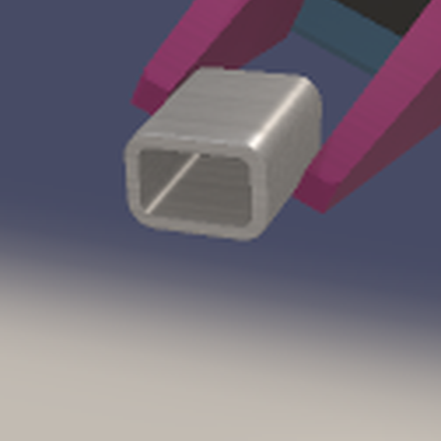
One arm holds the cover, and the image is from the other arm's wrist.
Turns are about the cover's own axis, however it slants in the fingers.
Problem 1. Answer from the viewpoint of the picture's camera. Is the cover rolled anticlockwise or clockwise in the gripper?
Anticlockwise
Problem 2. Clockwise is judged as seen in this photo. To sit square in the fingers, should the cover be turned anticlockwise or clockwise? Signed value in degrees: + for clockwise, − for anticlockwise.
25
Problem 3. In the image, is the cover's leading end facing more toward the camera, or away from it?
Toward
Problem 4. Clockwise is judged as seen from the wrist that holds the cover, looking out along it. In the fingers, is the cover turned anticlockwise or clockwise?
Clockwise
